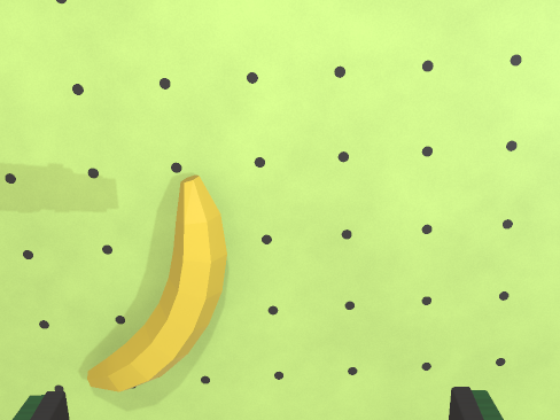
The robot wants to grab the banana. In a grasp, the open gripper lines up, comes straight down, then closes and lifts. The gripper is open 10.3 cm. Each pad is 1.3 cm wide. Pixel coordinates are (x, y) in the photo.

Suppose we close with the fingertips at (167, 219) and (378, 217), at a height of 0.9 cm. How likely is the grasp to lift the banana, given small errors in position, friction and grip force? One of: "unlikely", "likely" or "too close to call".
too close to call
